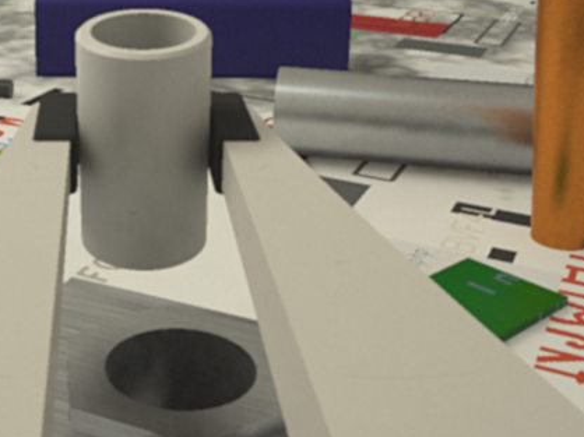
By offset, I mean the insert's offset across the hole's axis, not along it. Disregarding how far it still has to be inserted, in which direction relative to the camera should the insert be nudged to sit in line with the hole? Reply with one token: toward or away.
toward
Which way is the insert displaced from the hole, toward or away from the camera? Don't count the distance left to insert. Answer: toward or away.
away
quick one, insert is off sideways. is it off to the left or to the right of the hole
to the left
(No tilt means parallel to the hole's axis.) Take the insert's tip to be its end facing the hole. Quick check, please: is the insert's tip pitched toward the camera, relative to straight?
No
